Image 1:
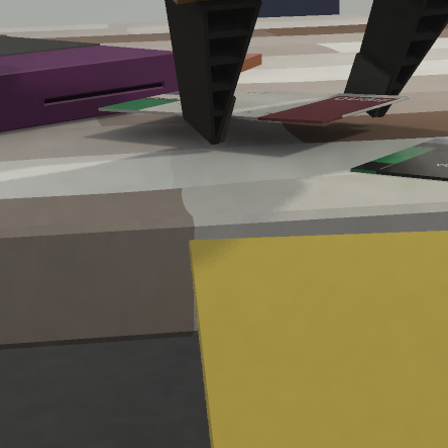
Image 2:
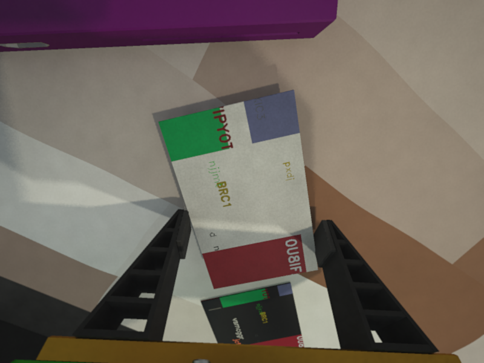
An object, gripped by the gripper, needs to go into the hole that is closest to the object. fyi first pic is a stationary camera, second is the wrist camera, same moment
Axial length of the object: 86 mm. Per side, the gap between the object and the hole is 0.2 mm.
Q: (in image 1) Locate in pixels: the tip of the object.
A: (149, 98)
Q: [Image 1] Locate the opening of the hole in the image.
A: (106, 93)
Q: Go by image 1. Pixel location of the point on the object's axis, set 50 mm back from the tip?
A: (270, 104)
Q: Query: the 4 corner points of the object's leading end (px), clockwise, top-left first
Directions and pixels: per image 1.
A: (100, 107), (193, 87), (193, 90), (101, 110)
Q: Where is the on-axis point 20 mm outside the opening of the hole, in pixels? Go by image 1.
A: (143, 97)
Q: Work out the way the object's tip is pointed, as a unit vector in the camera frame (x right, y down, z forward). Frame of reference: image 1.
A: [-0.81, -0.10, 0.58]
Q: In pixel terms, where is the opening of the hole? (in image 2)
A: (220, 36)
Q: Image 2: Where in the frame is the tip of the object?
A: (224, 105)
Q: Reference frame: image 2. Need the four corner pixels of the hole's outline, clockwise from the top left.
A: (145, 39), (295, 32), (294, 33), (146, 40)
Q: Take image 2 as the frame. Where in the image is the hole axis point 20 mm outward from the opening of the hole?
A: (224, 97)
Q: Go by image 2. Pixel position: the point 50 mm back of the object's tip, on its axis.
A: (250, 218)
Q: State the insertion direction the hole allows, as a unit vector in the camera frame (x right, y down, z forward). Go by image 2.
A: [-0.04, -0.94, -0.34]
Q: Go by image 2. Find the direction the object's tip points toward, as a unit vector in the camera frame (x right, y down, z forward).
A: [-0.22, -0.92, -0.32]
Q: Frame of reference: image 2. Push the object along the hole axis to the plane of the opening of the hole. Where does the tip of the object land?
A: (220, 36)
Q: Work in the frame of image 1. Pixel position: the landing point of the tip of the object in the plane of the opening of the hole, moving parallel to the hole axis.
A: (106, 93)
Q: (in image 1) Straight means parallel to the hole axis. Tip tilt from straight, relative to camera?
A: 10° toward the camera.
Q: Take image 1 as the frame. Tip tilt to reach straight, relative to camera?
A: 10° away from the camera.
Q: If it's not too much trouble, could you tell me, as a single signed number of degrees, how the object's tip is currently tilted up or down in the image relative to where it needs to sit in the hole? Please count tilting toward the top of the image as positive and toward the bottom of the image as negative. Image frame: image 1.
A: -3°
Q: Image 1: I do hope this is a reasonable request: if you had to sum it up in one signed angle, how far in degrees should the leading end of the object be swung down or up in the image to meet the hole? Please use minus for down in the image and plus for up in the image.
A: +3°
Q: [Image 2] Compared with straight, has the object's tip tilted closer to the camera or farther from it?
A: Farther from the camera.
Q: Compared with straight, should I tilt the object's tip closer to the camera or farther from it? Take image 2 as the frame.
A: Closer to the camera.
